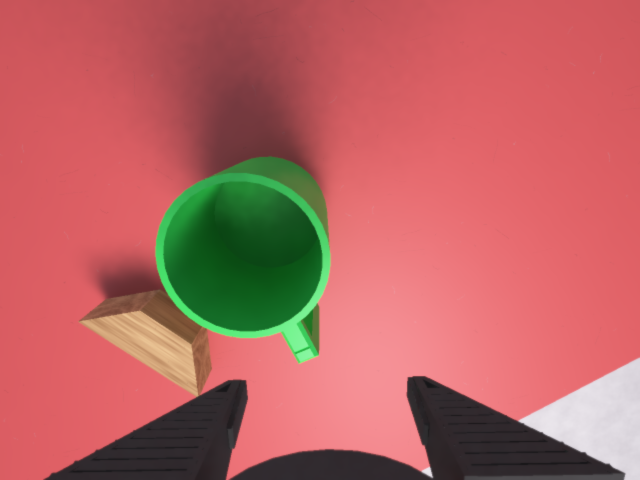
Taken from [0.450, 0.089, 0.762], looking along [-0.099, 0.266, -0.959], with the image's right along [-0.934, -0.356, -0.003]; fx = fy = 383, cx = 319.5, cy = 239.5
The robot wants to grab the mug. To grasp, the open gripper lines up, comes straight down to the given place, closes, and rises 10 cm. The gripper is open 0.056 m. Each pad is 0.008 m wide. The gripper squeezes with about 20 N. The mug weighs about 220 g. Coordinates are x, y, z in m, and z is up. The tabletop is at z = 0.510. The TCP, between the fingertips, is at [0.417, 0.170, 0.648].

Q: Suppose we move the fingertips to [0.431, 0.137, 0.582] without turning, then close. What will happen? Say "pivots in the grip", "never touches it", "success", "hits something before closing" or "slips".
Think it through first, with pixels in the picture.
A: Open fingertips: [265, 239] and [379, 236]
Their height above the table: 0.072 m
Way in: clear.
The fingers overlap it by 0.018 m from their tips.
Width at the pads: 0.003 m
Once gripped, the pads press on it head-on.
Weight: about 220 g
Center of mass: [265, 239], 0.036 m horizontally from the middle of where it's gripped
The pads can hold that.
Answer: success

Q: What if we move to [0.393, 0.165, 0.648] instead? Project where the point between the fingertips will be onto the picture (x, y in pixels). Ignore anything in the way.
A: [396, 396]

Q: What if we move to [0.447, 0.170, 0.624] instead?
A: [257, 326]
